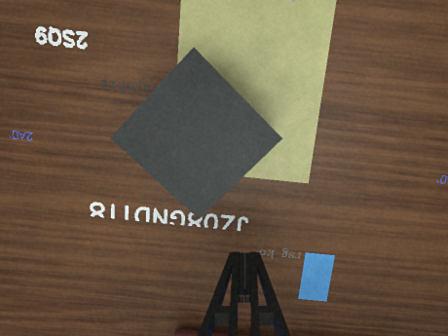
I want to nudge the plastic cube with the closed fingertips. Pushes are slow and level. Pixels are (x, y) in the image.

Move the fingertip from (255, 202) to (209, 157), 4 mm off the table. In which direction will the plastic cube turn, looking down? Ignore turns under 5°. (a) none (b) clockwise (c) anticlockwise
b
